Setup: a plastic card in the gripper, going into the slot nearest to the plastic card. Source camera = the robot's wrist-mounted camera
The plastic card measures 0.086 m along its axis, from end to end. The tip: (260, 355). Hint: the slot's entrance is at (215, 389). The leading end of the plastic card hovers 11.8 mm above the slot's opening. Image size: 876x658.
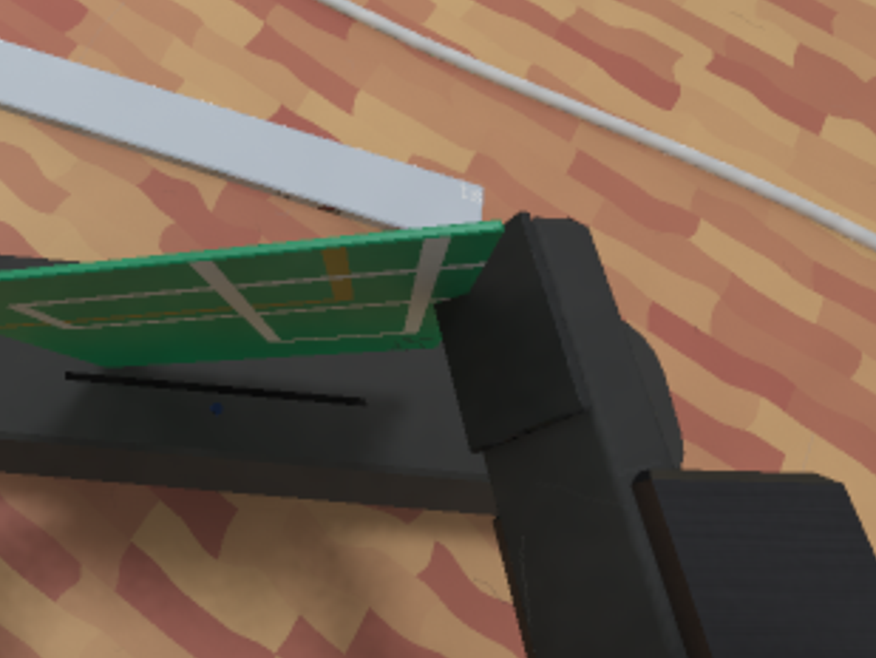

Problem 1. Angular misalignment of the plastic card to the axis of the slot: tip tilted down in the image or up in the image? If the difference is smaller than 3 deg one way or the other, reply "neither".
up
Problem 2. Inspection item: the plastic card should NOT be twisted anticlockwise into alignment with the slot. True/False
True
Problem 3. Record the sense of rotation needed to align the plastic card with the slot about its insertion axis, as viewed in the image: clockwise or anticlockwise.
clockwise
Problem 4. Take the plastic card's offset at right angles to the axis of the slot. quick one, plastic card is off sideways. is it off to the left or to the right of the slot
to the right
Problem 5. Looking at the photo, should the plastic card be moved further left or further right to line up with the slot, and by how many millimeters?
Further left, 4.7 mm
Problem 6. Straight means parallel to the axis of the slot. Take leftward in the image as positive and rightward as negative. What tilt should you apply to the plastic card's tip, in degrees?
26°
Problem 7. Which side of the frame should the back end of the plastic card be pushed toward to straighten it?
Right
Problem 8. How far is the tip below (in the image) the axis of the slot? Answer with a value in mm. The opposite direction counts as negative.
-2.9
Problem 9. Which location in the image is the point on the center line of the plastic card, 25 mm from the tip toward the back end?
(240, 339)
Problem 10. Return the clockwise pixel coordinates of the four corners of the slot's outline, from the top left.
(69, 371), (361, 397), (362, 406), (69, 380)
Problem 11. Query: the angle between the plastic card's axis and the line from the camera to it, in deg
8
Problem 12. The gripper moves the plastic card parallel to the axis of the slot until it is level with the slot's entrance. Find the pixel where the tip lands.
(239, 373)
